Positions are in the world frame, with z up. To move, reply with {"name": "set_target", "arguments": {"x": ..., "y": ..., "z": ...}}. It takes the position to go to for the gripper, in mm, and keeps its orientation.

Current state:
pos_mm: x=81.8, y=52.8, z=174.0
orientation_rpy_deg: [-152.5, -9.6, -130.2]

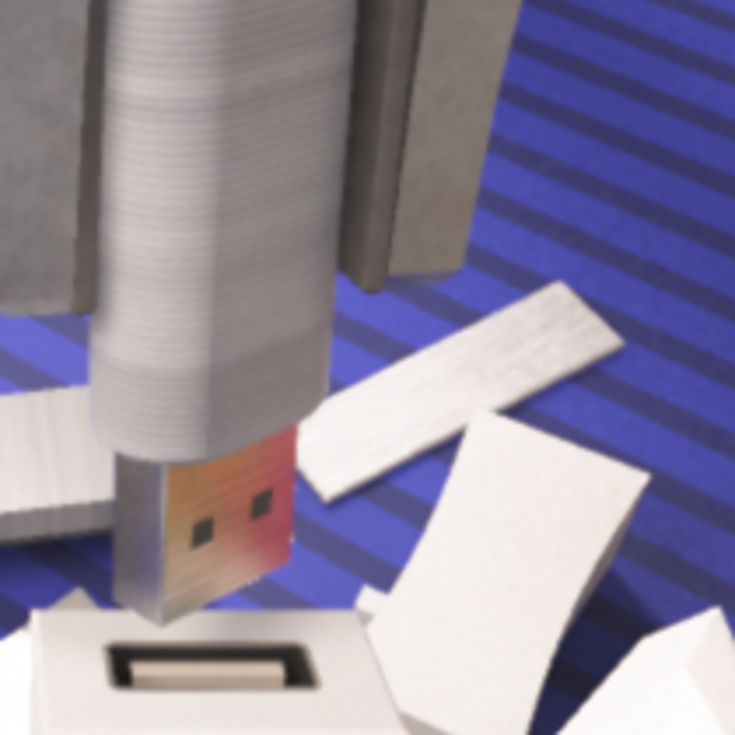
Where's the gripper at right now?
x=81.8, y=52.8, z=174.0
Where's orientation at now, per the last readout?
[-152.5, -9.6, -130.2]
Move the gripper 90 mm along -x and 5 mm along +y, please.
{"name": "set_target", "arguments": {"x": -8.2, "y": 57.8, "z": 174.0}}
